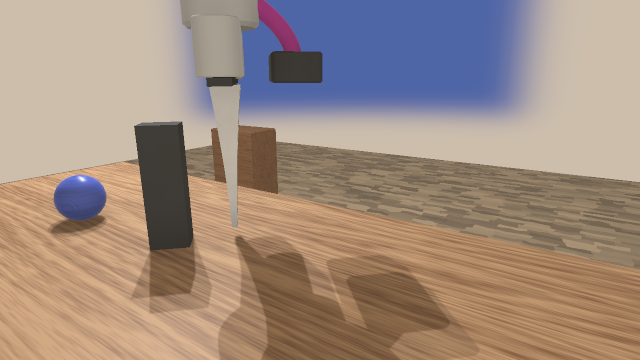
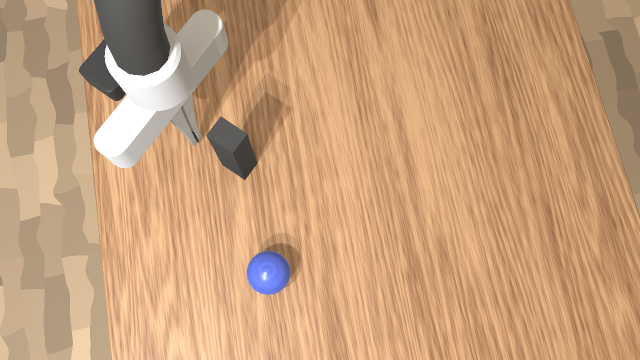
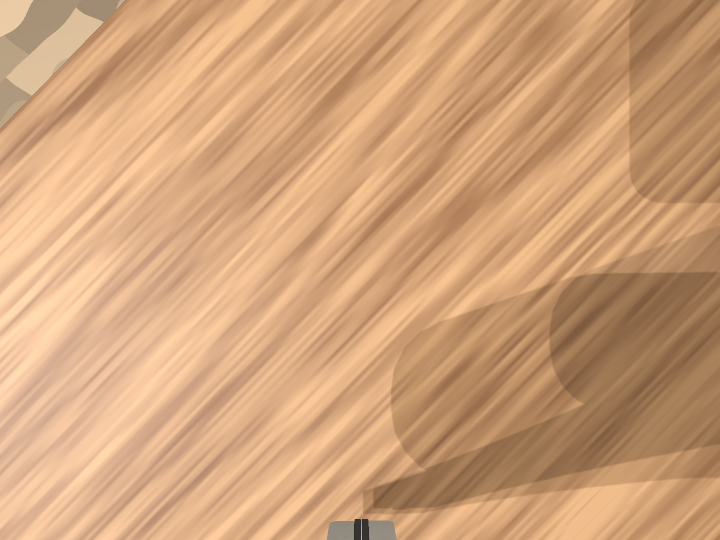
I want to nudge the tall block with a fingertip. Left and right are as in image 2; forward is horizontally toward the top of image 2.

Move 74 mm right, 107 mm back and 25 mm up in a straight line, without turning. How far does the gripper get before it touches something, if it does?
About 33 mm
